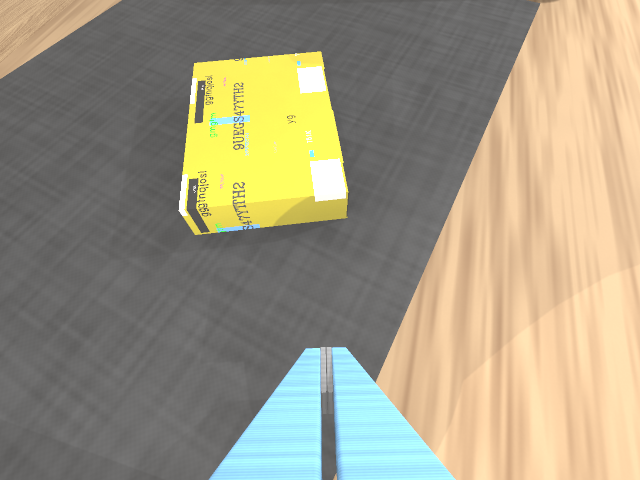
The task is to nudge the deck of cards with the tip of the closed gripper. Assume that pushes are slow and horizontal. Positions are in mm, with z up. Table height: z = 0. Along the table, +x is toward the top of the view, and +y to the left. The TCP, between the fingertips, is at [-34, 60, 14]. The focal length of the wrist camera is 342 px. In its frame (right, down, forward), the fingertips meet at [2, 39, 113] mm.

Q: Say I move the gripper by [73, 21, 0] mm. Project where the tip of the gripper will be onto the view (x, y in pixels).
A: [275, 183]

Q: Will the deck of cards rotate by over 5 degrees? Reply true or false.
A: false
